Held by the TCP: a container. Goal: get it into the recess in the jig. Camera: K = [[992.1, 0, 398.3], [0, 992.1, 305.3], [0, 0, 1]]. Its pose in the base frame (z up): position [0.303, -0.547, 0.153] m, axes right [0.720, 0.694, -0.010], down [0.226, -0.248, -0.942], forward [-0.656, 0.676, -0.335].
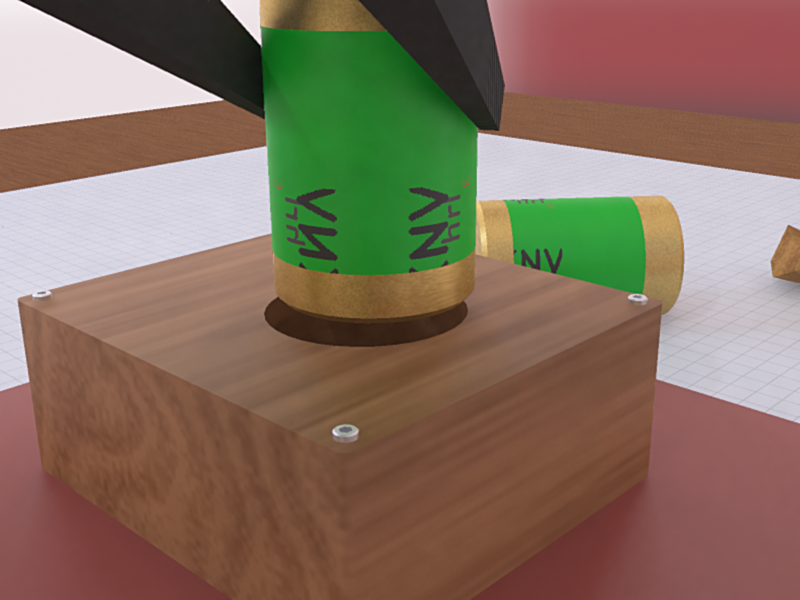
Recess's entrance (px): (366, 309)
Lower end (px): (375, 291)
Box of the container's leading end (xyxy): [283, 264, 466, 323]
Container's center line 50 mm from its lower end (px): (371, 99)
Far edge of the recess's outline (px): (366, 277)
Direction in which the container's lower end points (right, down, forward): [0.01, 0.94, 0.34]
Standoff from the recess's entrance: 4.3 mm
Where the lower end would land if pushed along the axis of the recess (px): (375, 306)
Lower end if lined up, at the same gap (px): (366, 293)
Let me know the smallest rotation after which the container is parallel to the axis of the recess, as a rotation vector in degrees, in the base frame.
[0, 0, 0]
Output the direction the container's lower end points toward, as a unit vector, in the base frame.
[0.00, 0.00, -1.00]
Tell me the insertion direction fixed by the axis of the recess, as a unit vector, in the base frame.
[0.00, 0.00, -1.00]
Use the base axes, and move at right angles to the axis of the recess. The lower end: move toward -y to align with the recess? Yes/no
Yes
